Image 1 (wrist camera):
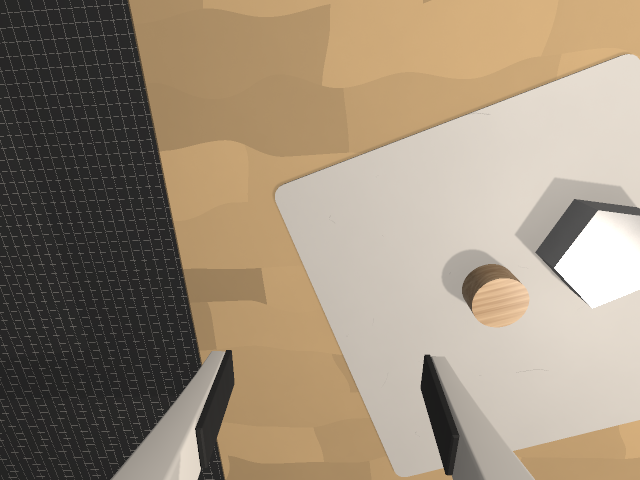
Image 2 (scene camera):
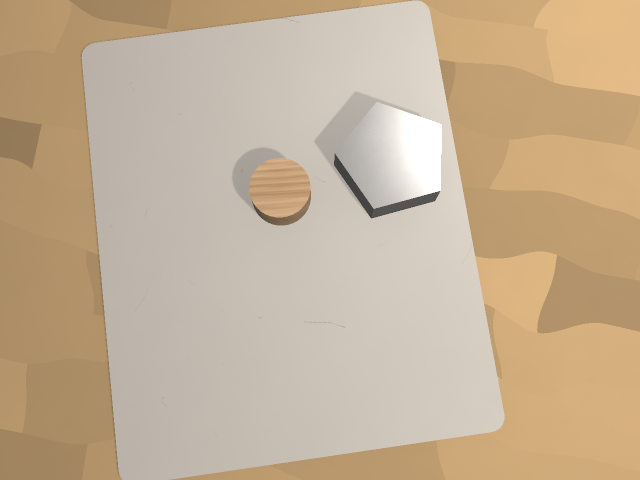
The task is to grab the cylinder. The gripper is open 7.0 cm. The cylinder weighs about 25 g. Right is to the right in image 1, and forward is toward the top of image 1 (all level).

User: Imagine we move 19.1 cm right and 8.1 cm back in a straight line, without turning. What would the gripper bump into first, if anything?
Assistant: Nothing
